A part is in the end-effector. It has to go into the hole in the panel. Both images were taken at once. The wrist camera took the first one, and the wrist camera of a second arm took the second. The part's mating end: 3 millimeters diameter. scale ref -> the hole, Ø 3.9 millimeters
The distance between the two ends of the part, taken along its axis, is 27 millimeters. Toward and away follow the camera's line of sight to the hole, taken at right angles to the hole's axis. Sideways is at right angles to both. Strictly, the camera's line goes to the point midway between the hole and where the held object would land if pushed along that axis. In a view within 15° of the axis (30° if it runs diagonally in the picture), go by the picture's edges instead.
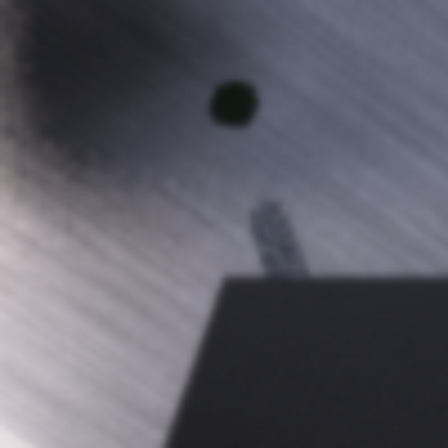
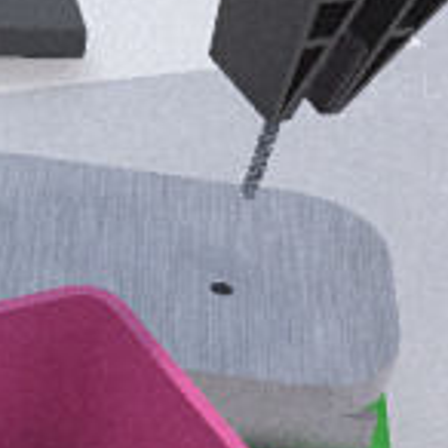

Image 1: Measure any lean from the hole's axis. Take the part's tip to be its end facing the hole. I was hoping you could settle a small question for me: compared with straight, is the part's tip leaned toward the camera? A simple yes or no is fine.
Yes
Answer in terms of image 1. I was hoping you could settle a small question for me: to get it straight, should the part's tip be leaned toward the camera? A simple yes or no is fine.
No
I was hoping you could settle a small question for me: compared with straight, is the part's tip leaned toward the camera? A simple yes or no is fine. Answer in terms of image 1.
Yes
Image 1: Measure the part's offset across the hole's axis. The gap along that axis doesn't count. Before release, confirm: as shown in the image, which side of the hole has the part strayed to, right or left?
Left
